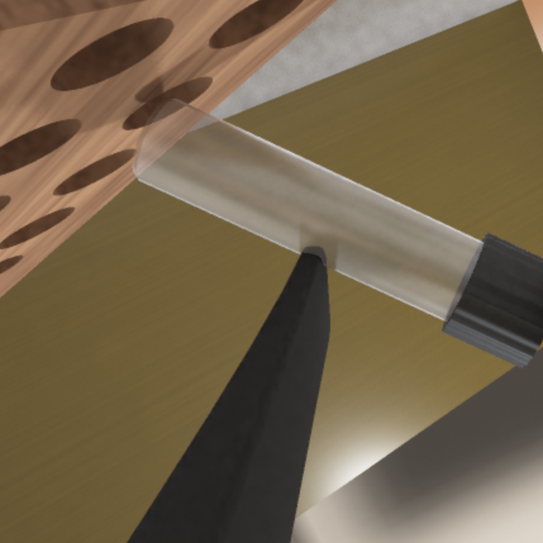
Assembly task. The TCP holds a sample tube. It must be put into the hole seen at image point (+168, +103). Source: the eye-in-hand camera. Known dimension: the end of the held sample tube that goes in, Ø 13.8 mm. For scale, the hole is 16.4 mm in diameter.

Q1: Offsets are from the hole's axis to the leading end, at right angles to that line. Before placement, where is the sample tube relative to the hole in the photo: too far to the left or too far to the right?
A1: It's too far to the left.
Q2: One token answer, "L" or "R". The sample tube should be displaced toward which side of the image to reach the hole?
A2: R
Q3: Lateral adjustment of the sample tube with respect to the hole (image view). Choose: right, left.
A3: Right
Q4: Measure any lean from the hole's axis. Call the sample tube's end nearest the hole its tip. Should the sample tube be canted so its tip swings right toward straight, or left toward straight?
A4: Right
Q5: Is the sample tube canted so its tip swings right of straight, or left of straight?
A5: Left
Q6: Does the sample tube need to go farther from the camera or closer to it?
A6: Farther from the camera, by 8.0 mm.
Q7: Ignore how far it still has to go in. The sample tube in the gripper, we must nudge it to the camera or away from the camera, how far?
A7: Away from the camera, 8.0 mm.
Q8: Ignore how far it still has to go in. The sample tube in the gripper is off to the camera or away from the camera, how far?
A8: To the camera, 8.0 mm.
